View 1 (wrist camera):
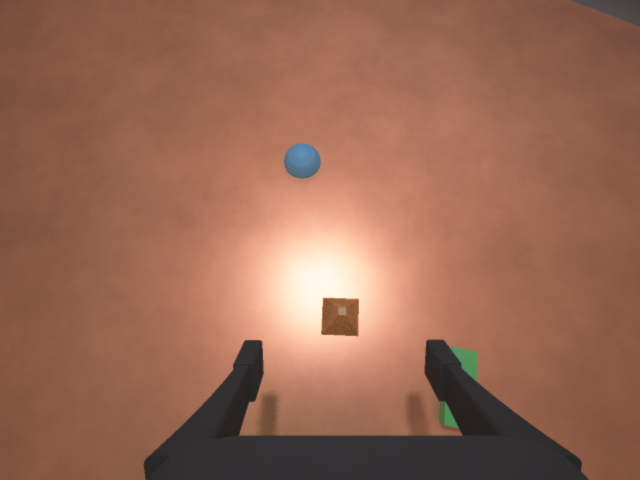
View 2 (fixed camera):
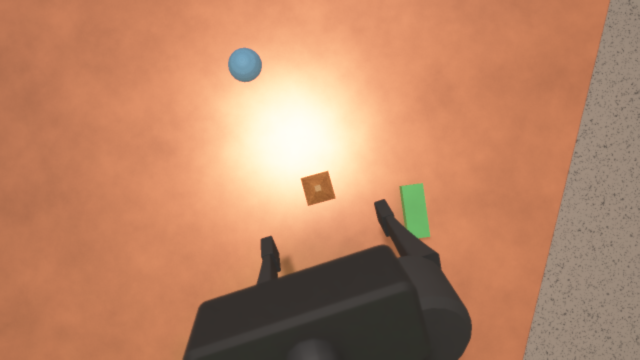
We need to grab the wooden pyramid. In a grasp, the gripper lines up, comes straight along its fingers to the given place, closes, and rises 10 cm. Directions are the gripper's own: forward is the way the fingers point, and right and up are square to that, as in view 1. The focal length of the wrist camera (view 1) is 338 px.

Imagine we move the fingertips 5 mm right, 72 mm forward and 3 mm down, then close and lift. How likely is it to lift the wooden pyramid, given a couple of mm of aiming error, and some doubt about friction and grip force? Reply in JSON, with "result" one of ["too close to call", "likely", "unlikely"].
{"result": "too close to call"}
